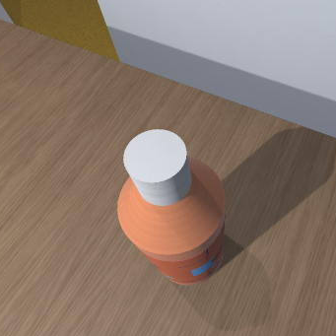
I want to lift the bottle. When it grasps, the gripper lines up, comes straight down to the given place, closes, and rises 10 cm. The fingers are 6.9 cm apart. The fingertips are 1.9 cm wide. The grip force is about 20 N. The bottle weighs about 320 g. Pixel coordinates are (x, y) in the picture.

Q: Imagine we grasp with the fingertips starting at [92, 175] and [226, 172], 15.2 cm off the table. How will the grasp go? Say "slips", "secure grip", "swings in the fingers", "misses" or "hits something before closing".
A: secure grip
